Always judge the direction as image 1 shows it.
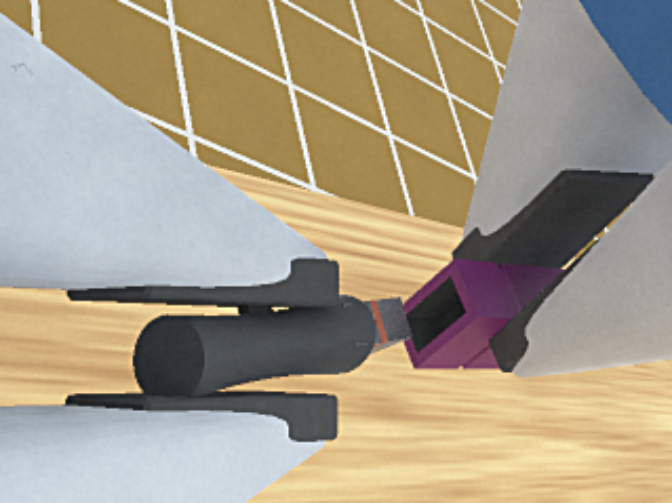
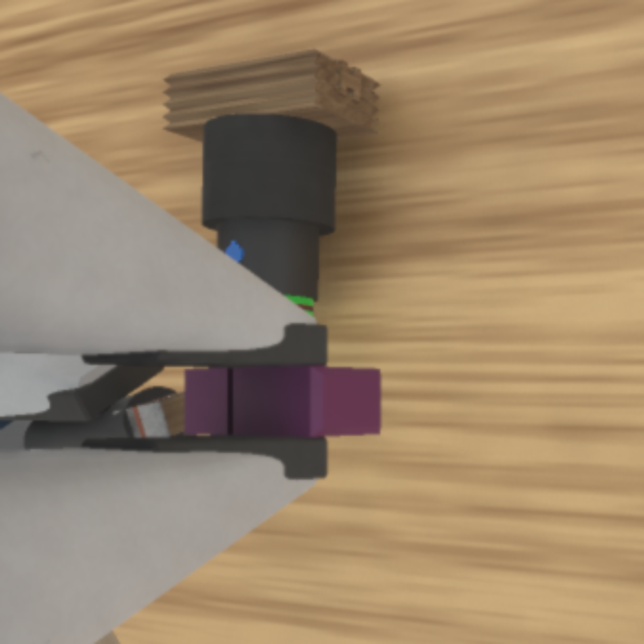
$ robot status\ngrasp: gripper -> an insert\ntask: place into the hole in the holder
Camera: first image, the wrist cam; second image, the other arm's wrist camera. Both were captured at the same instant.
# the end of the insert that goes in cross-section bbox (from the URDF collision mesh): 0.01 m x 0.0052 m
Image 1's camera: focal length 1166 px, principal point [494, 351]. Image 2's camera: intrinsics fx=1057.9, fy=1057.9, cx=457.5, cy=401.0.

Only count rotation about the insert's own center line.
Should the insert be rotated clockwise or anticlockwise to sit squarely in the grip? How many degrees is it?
17° clockwise
